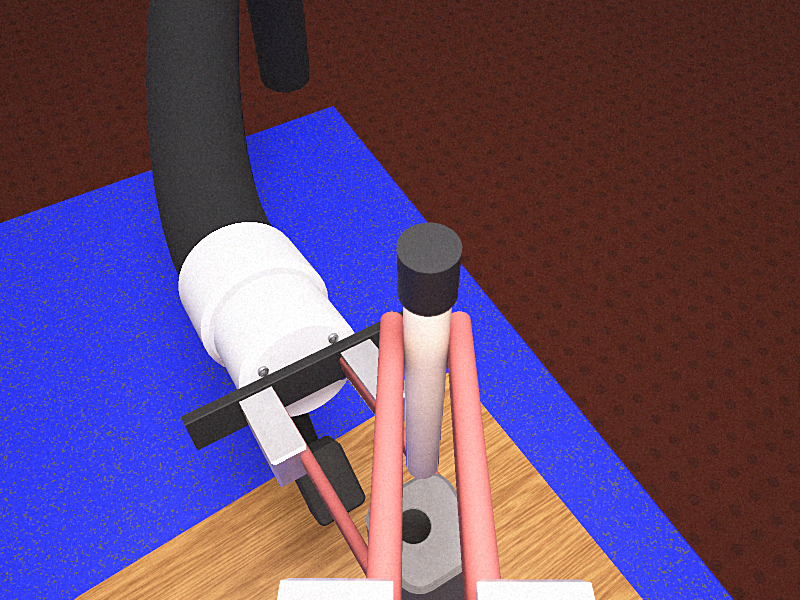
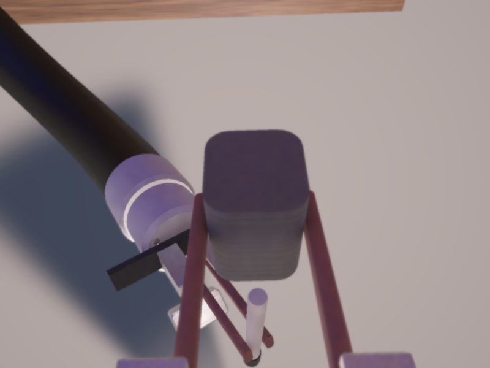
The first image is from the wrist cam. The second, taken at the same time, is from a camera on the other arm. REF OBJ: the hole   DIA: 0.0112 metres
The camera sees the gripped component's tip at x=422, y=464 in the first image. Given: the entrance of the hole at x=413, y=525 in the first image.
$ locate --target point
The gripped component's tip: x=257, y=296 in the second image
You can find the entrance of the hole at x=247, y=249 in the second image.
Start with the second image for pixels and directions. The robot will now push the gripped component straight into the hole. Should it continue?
Not yet. Move the gripped component 4 mm left and 3 mm away from the camera. Then slide it straight in.
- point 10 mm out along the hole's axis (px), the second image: x=247, y=262
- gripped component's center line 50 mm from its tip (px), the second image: x=254, y=333
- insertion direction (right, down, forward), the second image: [-0.02, -0.65, -0.76]
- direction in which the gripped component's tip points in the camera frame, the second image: [0.01, -0.62, -0.78]
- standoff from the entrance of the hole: 36 mm
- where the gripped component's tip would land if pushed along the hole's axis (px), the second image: x=258, y=254
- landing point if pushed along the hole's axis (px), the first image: x=419, y=512
